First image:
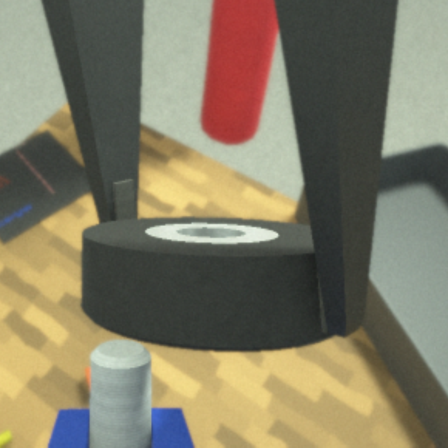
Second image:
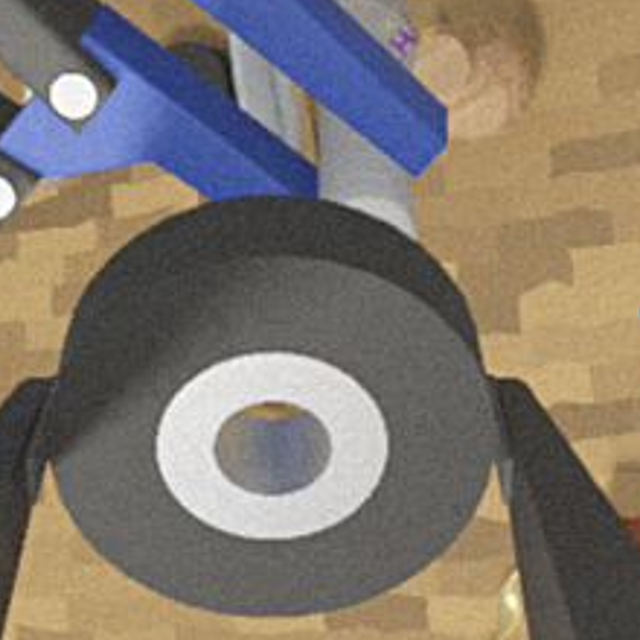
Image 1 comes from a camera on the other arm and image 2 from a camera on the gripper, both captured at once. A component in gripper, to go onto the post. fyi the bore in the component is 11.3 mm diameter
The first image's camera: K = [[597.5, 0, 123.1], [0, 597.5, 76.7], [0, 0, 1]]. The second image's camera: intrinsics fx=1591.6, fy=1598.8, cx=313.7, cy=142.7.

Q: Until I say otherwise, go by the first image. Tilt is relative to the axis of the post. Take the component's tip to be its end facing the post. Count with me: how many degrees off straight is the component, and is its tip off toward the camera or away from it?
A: 2 degrees, toward the camera.

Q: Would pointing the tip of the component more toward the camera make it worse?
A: Yes

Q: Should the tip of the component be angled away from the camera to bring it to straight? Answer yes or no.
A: yes

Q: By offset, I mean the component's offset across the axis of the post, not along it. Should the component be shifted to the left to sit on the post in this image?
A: Yes

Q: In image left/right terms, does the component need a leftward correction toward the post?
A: Yes
